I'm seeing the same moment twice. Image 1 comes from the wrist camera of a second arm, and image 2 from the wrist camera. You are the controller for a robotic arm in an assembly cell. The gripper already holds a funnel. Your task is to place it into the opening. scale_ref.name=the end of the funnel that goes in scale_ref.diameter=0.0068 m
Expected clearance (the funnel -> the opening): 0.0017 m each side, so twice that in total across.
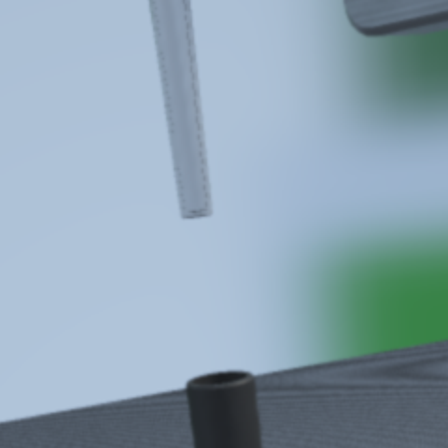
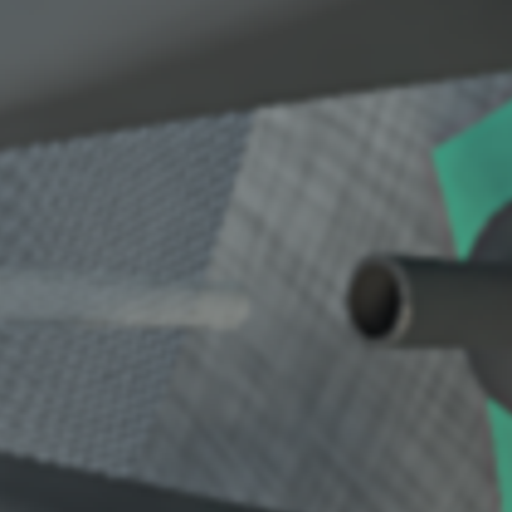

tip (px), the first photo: (197, 216)
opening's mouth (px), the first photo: (219, 378)
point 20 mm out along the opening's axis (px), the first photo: (205, 264)
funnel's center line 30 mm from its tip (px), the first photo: (171, 15)
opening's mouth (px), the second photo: (374, 301)
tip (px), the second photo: (235, 303)
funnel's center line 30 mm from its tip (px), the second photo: (51, 300)
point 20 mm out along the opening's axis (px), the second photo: (283, 298)
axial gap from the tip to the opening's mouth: 28.1 mm
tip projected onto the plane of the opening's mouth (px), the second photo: (368, 307)
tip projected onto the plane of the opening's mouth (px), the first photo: (217, 380)
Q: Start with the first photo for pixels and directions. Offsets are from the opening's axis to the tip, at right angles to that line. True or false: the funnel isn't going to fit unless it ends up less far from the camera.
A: False
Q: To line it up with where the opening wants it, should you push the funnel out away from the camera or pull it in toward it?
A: Push out
